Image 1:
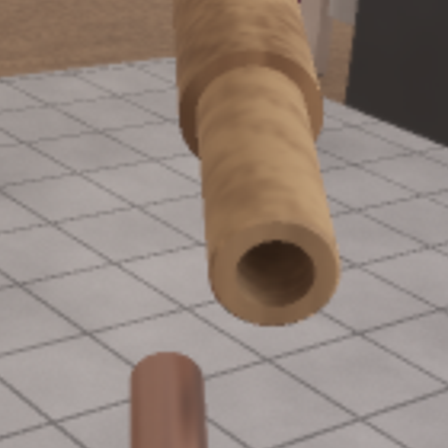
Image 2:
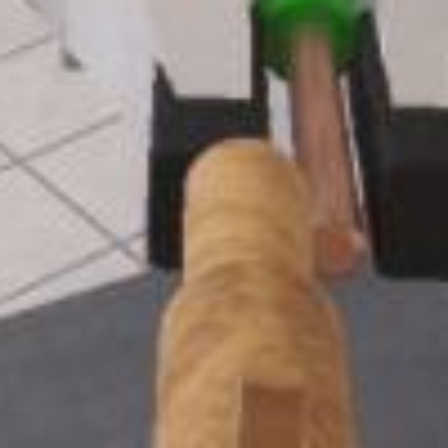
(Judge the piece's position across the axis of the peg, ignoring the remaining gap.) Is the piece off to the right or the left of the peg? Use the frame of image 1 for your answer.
It's off to the right.
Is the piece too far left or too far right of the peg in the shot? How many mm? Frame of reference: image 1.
Right, 8 mm
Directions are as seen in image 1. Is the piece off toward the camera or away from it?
toward
